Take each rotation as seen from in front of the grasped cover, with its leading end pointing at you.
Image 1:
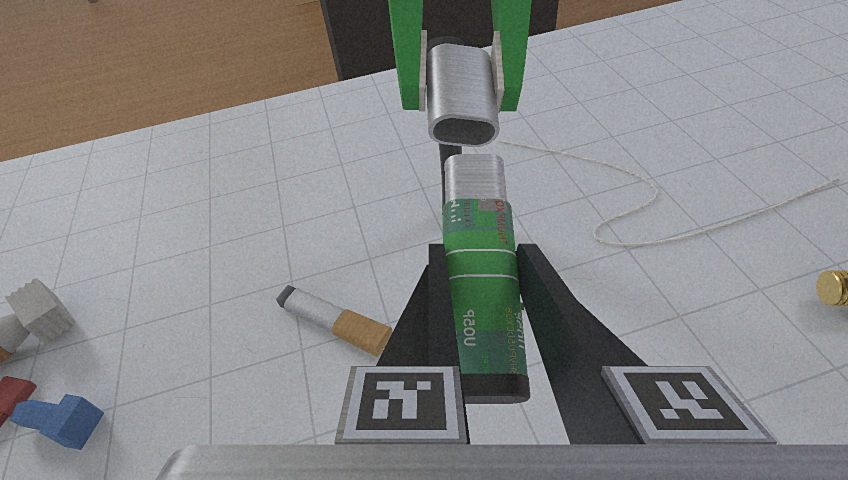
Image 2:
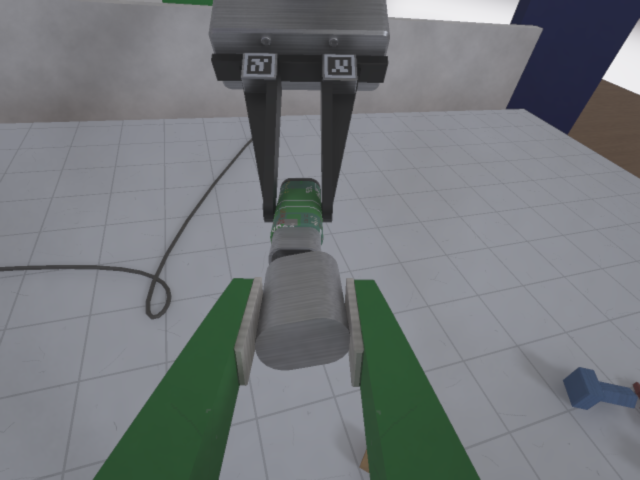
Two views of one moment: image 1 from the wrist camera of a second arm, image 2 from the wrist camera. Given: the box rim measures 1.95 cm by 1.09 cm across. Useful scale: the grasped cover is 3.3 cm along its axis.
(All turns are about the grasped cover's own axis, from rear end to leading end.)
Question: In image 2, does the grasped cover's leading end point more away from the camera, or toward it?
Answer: away
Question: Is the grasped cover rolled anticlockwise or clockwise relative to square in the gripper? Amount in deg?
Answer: 11° clockwise
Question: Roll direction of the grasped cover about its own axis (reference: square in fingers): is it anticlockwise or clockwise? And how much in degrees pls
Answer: 11° clockwise
